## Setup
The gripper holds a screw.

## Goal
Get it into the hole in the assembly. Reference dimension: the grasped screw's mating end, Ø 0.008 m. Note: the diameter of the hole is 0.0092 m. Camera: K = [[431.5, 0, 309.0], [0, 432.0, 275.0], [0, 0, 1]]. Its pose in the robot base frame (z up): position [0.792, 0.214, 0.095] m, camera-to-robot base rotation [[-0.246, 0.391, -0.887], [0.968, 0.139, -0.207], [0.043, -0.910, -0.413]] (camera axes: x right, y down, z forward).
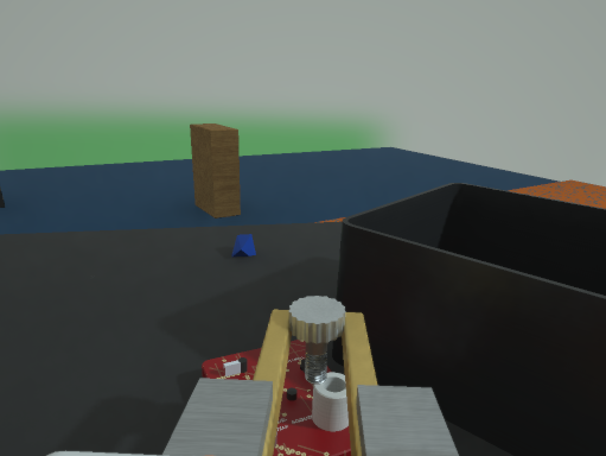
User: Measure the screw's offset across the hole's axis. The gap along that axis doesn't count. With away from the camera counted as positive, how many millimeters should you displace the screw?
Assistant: 5 mm

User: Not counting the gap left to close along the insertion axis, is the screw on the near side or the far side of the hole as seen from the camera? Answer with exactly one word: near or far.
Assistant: near

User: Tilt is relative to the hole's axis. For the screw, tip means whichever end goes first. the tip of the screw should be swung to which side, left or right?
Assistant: left

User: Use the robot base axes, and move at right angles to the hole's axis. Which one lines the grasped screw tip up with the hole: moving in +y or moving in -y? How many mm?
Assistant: +y, 6 mm

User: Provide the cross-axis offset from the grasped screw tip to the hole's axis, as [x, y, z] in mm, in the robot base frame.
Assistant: [-6.5, 5.9, 0.0]

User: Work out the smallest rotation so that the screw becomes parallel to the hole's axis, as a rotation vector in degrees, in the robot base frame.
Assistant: [-2, -2, 0]

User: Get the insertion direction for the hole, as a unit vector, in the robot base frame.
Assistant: [0.00, 0.00, -1.00]

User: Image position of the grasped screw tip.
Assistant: (315, 377)

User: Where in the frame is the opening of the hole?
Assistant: (334, 384)

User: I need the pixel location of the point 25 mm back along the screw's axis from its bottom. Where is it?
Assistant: (317, 319)

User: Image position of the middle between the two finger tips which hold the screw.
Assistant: (317, 323)

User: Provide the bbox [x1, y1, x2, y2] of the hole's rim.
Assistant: [322, 376, 345, 392]

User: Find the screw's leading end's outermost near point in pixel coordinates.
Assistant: (315, 384)

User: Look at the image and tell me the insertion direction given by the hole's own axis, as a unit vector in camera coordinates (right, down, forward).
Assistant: [-0.04, 0.91, 0.41]

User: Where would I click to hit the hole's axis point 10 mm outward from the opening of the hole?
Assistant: (335, 362)

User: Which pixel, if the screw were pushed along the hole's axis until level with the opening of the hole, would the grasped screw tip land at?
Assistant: (315, 392)

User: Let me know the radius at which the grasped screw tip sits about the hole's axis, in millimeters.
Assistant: 9 mm
